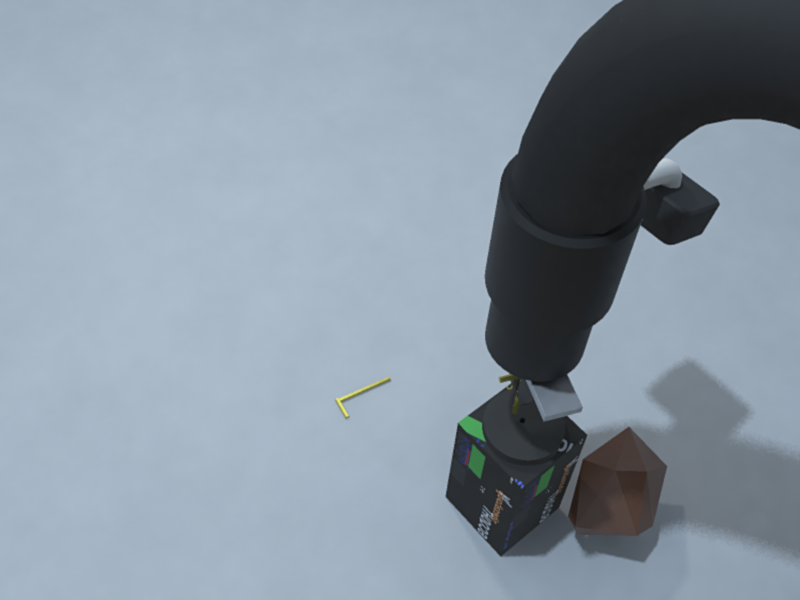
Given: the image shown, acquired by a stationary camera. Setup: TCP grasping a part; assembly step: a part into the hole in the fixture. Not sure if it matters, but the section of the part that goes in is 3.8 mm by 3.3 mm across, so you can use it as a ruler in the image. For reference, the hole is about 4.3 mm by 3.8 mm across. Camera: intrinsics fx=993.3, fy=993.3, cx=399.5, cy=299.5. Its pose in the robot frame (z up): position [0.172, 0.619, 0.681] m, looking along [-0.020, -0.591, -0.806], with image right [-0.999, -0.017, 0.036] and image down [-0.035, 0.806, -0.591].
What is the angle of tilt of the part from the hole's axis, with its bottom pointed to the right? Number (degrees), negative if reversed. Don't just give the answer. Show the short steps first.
Bottom at [514, 412]
10 mm back along its center line: [516, 404]
If it were straight, that would be at [516, 404]
The difference has a component of 0.0 px to the left
At about 1.59 px/mm, that's 0.0 / 1.59 = 0.0 mm
Its upper end leans asin(0.0 / 10) = 0° that way
Final answer: 0

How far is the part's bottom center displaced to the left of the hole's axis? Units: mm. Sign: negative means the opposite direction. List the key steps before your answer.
Bottom at [514, 412], hole at [522, 420]
Gap along the axis ≈ 6.3 mm
Pushed straight in, it lands at [513, 417]
Its miss has a component of 9.8 px to the left
Scale that way ≈ 1.56 px/mm
Offset = 9.8 / 1.56 = 6.3 mm
Final answer: +6.3

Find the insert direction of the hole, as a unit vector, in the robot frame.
[0.00, 0.00, -1.00]

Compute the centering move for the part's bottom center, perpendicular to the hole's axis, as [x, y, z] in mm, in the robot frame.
[-6.0, 2.1, 0.0]

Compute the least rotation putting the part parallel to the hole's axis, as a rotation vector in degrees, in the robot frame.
[0, 0, 0]

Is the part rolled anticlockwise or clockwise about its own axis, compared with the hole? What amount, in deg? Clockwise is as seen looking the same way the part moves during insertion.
Unclear from this view: somewhere between 63° clockwise and 17° clockwise. I'd look again from closer, or from another side.

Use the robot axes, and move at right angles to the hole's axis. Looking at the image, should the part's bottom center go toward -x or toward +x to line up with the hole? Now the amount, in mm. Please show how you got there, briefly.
Move to the right ≈ 6.3 mm, along [-0.96, 0.28, 0.00]
Move away from the viewer ≈ -0.4 mm, along [-0.28, -0.96, 0.00]
x: 6.3 × -0.96 + -0.4 × -0.28 = -5.9 mm
Final answer: -x, 5.9 mm

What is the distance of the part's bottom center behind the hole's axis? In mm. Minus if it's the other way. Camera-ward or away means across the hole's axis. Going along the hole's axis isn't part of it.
+0.4

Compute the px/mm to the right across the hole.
1.6

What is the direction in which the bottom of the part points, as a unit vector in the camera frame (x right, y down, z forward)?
[-0.04, 0.59, 0.81]

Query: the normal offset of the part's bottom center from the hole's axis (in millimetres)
6.3 mm
